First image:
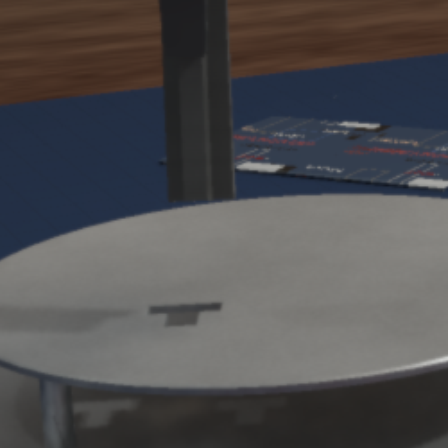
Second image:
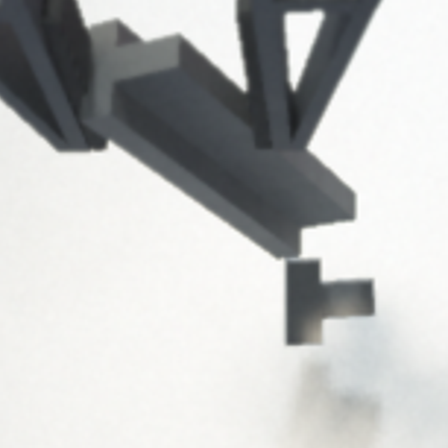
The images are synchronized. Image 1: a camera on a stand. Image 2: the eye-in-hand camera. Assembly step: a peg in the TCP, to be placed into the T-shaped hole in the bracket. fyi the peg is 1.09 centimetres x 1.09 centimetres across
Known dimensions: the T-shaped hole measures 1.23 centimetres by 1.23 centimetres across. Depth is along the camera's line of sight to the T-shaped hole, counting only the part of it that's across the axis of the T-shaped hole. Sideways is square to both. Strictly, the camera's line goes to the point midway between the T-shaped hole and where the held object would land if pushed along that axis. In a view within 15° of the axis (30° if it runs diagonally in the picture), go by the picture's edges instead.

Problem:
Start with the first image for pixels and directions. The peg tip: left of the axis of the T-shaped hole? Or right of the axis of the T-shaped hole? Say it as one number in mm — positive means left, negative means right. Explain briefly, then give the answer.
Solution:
Lower end at [199, 200], T-shaped hole at [182, 314]
Gap along the axis ≈ 20.4 mm
Pushed straight in, it lands at [207, 316]
Its miss has a component of 24.9 px right
Scale that way ≈ 6.05 px/mm
Offset = 24.9 / 6.05 = 4.1 mm
Answer: -4.1

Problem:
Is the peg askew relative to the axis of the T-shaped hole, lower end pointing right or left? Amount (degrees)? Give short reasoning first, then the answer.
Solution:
Lower end at [199, 200]
20 mm back along its center line: [194, 82]
If it were straight, that would be at [191, 84]
The difference has a component of 3.5 px right
At about 6.16 px/mm, that's 3.5 / 6.16 = 0.6 mm
Its back end leans asin(0.6 / 20) = 2° that way, so its lower end points left
Answer: left, 2°

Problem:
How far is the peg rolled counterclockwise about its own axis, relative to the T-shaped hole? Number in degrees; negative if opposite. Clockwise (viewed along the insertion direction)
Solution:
-1

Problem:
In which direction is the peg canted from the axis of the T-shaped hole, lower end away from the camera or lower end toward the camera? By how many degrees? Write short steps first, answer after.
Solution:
If it were straight, the peg would be seen about 75° from end-on
It's seen about 90° from end-on
Its back end leans 90 - 75 = 15° away from the camera, so its lower end points toward the camera
Answer: toward, 15°

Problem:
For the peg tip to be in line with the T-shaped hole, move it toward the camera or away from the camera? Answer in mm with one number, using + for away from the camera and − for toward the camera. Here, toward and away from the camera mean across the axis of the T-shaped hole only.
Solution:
2.3

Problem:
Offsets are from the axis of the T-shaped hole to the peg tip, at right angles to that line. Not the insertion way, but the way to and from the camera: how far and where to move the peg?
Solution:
2.3 mm farther from the camera
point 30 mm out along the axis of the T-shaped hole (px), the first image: [170, 143]
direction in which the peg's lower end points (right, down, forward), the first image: [0.05, 1.00, -0.02]
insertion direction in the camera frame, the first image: [0.01, 0.97, 0.23]
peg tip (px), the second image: [316, 213]
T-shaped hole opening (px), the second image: [329, 299]
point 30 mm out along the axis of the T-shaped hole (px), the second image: [287, 218]
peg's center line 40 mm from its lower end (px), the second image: [148, 75]
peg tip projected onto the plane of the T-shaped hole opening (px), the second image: [342, 268]

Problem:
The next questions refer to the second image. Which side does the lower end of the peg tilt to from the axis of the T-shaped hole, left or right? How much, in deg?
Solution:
right, 13°

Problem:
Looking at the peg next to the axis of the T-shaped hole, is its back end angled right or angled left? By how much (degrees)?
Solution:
left, 13°
